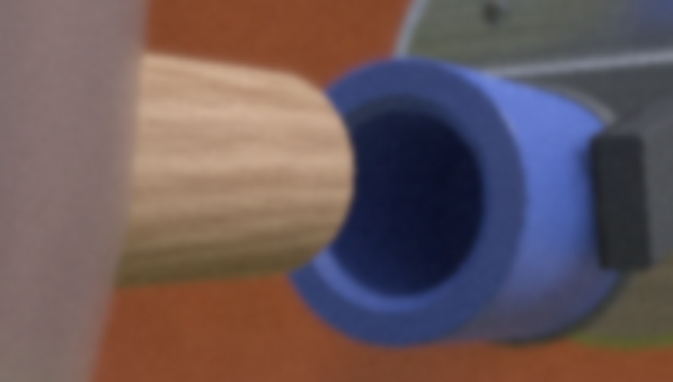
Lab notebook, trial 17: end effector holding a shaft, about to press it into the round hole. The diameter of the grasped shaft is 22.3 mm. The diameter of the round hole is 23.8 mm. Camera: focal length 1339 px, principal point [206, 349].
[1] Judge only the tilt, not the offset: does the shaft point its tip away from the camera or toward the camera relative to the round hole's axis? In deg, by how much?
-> away, 1°
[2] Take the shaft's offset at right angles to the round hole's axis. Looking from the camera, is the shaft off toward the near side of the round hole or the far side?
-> Far side
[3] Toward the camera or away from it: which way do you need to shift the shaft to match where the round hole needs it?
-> Toward
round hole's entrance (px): [391, 203]
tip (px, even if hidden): [274, 175]
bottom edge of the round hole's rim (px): [380, 297]
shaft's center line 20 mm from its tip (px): [164, 172]
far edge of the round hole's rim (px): [311, 194]
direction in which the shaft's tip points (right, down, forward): [0.59, -0.09, 0.81]
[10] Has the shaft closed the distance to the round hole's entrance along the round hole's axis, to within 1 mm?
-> no
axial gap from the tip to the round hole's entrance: 23.8 mm
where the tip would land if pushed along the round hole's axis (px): [377, 187]
